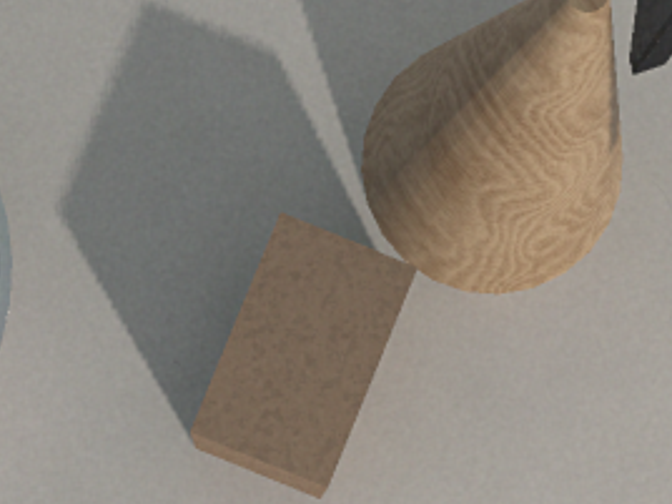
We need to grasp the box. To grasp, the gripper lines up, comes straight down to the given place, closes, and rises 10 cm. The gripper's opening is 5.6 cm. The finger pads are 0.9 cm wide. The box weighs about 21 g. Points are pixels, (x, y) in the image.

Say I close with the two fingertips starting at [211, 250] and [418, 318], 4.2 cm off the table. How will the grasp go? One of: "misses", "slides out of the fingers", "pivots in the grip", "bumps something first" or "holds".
misses
